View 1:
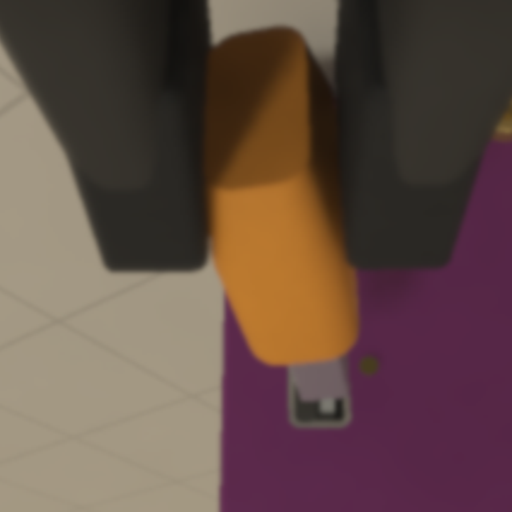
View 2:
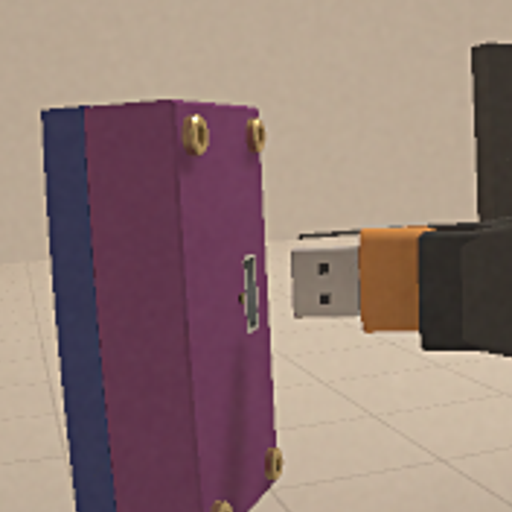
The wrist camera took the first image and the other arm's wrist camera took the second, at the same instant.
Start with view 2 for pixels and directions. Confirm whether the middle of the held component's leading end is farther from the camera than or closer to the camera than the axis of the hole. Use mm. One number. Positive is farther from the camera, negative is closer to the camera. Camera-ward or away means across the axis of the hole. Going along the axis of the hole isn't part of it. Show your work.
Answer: View 2: tip at [293, 282], hole at [251, 293]
View 1: tip at [323, 343], hole at [318, 367]
Let g be the gap along the axis, d the offset away from view 2's camera, and s the offset downward in view 2
s ≈ -1.8 mm
In view 2 it looks 7.5 mm out along the axis: 0.94 g + 0.34 d = 7.5
In view 1 it looks 0.3 mm across the axis (right is positive): -1.0 d + 0.05 s = 0.3
Solving: g = 8.1 mm, d = -0.4 mm
=> -0.4
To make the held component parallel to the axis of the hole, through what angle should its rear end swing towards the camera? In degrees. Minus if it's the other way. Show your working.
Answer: If it were straight, the held component would be seen about 73° from end-on
It's seen about 84° from end-on
Its rear end leans 84 - 73 = 11° farther from the camera, so its tip points closer to the camera
=> 11
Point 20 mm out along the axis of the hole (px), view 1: [327, 250]
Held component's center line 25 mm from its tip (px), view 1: [270, 156]
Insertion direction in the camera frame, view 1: [0.01, 0.43, 0.90]
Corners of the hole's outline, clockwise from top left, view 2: [244, 260], [253, 256], [257, 324], [248, 330]
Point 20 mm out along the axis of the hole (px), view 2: [359, 292]
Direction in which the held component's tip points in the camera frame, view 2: [-0.99, 0.03, 0.11]
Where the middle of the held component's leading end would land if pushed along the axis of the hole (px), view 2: [250, 283]
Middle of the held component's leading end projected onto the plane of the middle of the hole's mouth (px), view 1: [319, 383]
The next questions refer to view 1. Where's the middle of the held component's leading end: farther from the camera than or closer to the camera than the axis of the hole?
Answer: Closer
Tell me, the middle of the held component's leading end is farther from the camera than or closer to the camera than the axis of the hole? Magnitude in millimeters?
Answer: Closer, 1.8 mm
